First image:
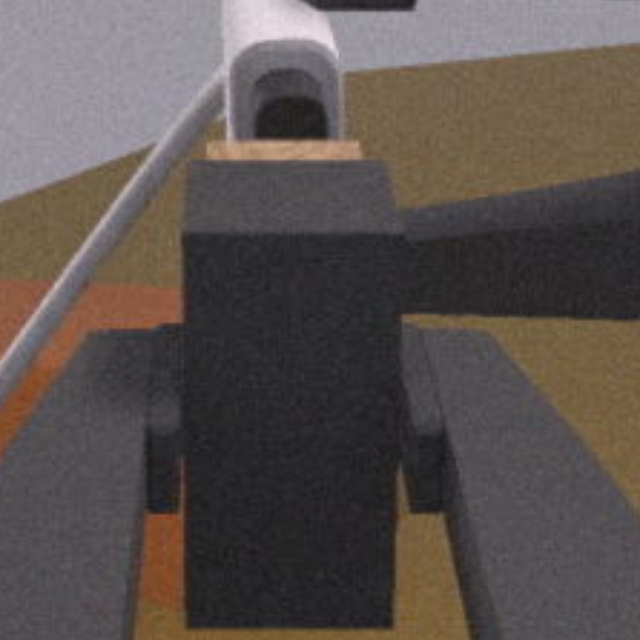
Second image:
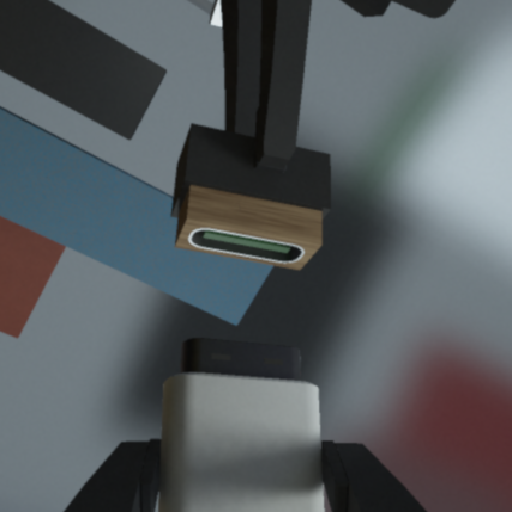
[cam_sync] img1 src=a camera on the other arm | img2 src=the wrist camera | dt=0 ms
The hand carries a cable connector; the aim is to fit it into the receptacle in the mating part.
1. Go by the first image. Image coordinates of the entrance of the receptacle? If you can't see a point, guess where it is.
(281, 298)
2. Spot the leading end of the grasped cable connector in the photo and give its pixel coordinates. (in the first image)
(293, 200)
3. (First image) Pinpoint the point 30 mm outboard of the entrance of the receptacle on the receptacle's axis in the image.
(273, 178)
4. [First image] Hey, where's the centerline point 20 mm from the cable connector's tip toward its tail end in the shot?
(281, 126)
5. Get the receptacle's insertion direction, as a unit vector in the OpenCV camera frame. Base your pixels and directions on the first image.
[0.00, 0.21, -0.98]
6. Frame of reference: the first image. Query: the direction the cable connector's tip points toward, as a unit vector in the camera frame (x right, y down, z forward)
[0.04, 0.28, -0.96]
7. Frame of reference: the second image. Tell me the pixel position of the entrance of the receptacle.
(246, 246)
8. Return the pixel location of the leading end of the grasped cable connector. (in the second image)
(241, 347)
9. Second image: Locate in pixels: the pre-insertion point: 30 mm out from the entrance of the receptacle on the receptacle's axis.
(239, 374)
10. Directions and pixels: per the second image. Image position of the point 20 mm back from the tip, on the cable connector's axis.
(241, 446)
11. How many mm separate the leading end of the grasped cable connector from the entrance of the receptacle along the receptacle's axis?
24.8 mm
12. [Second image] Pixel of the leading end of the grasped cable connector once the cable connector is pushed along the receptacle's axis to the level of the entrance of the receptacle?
(247, 241)
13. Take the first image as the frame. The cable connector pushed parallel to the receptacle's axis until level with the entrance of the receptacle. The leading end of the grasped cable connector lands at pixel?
(303, 303)
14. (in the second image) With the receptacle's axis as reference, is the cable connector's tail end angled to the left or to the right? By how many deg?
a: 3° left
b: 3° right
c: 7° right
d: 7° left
b
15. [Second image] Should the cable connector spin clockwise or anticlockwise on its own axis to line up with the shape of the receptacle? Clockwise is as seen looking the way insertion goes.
anticlockwise
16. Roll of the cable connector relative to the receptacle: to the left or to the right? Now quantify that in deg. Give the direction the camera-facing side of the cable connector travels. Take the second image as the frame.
right, 2°
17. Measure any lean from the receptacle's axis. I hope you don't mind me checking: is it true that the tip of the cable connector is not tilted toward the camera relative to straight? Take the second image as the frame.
No
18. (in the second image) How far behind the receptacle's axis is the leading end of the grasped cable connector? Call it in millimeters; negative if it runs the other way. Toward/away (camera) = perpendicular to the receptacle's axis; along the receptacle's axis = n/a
-2.0
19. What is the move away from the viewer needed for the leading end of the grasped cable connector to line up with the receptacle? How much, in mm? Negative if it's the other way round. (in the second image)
2.0
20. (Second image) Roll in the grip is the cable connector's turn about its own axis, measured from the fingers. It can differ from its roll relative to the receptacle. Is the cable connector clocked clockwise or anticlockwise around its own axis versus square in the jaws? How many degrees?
clockwise, 17°
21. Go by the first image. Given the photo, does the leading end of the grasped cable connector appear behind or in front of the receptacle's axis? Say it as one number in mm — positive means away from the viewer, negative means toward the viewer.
0.7
